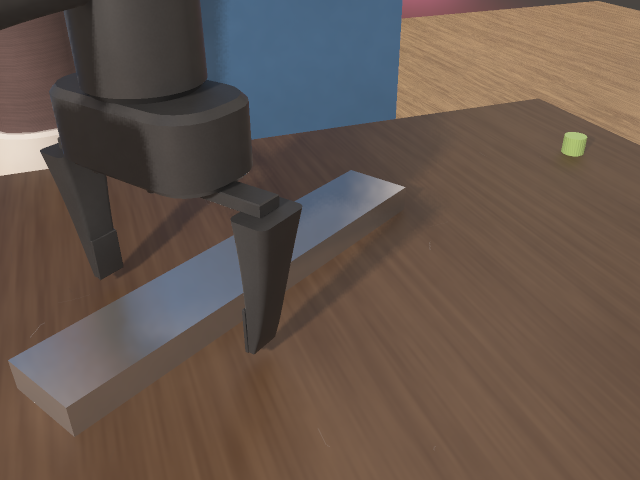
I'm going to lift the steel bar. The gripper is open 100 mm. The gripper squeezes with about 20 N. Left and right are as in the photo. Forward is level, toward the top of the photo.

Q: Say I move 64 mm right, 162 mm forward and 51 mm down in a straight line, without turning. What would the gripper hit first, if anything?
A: The table
